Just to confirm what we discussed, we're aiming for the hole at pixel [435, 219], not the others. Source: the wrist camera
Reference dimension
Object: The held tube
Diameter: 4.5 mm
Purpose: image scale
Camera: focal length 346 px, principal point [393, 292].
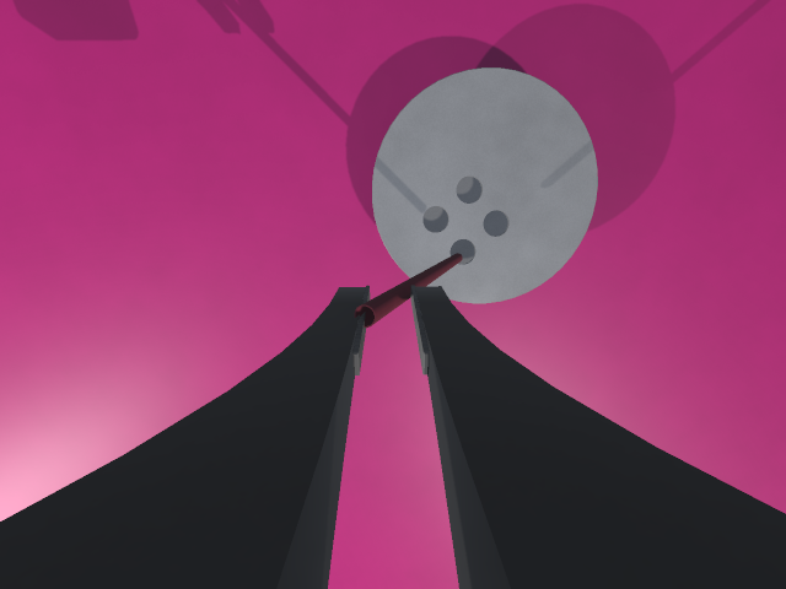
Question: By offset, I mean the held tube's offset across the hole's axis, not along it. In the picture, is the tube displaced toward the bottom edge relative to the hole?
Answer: Yes
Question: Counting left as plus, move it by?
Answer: 6.9 mm
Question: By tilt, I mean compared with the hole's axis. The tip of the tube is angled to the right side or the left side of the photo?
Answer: It is angled to the right side.
